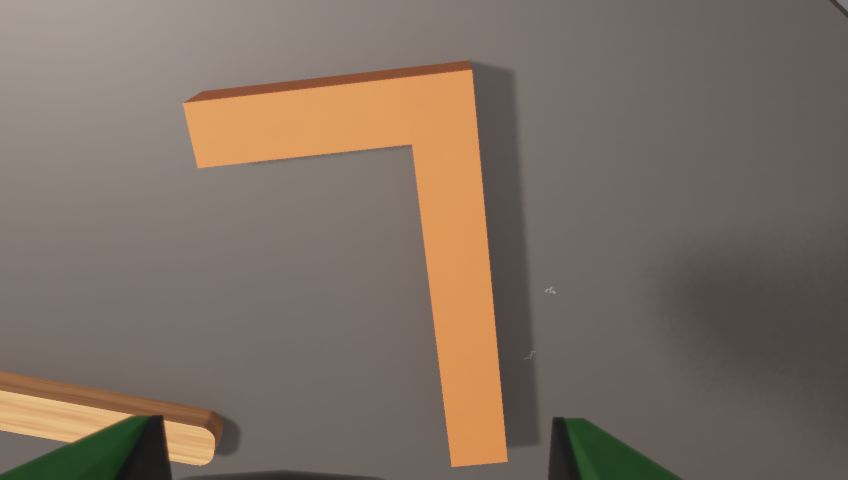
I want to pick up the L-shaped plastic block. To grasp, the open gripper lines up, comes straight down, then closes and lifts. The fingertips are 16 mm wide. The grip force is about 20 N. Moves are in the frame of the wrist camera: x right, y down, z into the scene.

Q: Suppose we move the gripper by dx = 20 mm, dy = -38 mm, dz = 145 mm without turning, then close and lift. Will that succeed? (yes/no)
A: yes

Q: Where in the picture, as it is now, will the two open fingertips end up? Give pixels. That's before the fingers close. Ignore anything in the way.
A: (371, 225) and (537, 226)
